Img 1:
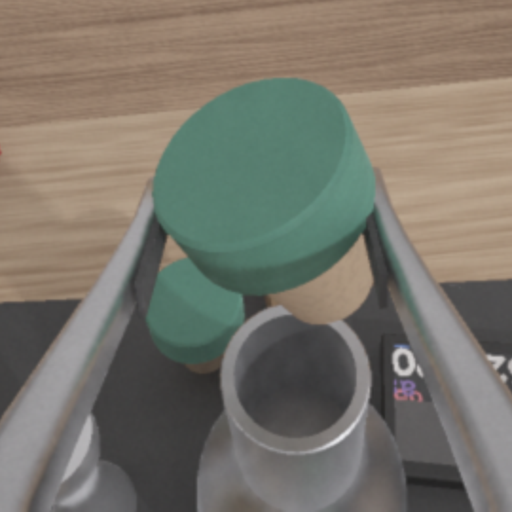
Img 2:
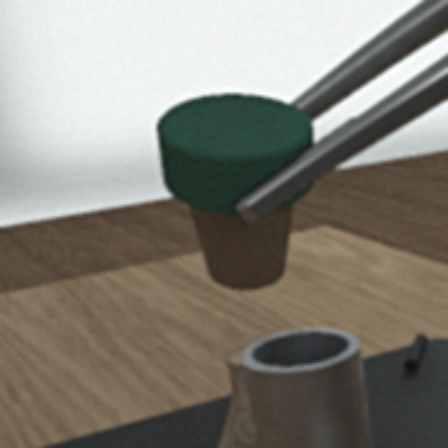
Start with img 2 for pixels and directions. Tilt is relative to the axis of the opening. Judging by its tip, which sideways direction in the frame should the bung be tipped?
Right
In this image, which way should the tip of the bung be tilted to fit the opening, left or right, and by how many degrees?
Right, 5 degrees
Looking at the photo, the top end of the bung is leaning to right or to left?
right
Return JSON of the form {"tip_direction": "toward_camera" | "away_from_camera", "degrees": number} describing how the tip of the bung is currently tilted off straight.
{"tip_direction": "away_from_camera", "degrees": 18}
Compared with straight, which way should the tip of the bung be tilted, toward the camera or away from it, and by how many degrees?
Toward the camera, 18°
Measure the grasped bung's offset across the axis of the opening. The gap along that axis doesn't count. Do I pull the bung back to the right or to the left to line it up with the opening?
right
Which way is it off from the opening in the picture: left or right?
Left
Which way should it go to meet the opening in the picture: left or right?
Right
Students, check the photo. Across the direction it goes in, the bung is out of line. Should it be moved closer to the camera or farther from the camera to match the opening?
Closer
